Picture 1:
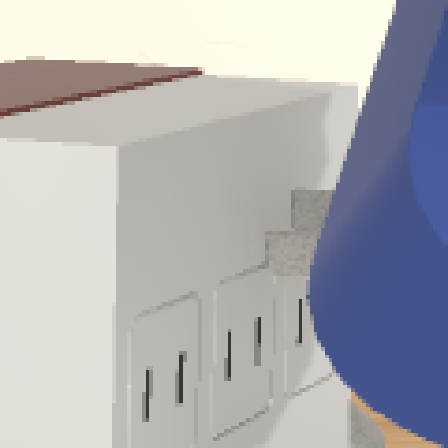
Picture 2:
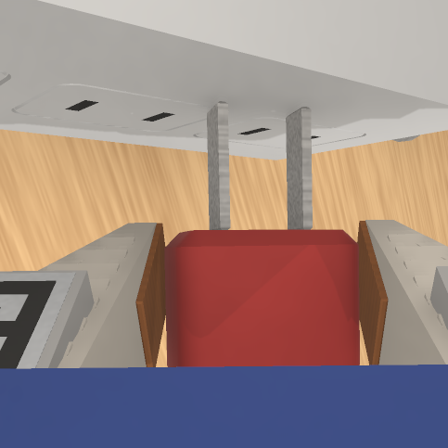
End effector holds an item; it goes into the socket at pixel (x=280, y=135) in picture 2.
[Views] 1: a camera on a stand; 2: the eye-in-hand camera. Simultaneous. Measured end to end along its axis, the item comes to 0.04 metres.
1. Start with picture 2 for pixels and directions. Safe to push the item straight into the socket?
No. Roll the item 22 degrees clockwise, as seen from its tail end. Shift the item 0.004 m to the right and 0.023 m further from the camera. Then slide it straight in.
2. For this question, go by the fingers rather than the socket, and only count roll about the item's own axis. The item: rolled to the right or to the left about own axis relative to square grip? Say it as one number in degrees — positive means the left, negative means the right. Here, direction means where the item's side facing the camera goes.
-19
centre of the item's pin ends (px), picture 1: [280, 231]
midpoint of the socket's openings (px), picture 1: [313, 315]
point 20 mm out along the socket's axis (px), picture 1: [443, 325]
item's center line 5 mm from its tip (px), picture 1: [313, 233]
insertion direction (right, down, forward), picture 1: [-0.98, -0.07, 0.17]
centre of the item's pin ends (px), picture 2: [258, 108]
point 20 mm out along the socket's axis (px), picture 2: [281, 242]
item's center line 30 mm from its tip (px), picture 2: [261, 310]
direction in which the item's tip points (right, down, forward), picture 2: [-0.02, -1.00, -0.04]
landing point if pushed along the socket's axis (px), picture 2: [258, 107]
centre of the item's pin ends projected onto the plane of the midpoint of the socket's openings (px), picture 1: [278, 231]
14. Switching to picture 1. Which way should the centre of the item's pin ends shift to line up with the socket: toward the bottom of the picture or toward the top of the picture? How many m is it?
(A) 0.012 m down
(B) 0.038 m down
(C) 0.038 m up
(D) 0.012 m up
A
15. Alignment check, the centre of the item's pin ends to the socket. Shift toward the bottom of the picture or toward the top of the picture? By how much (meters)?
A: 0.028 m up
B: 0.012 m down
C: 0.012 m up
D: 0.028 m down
B
